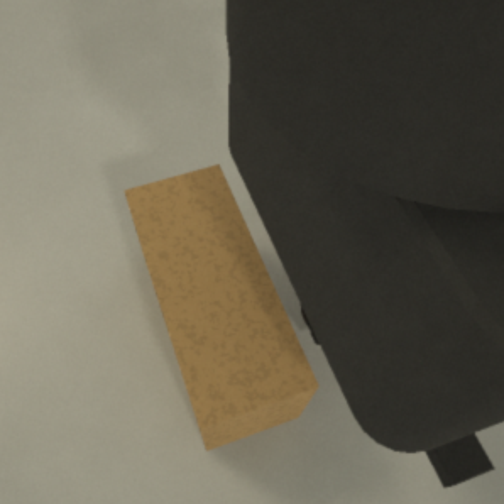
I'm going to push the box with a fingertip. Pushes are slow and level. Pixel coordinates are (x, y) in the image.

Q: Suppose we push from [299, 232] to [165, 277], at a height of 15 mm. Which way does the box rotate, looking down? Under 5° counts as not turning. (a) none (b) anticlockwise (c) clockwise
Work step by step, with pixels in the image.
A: In the image, it goes mostly left.
The center of mass is at [212, 306]. Projected to the push's height, it's at [213, 313].
The push's line passes above the center of mass.
Pushing left, above the center of mass, turns it counterclockwise.
Answer: b
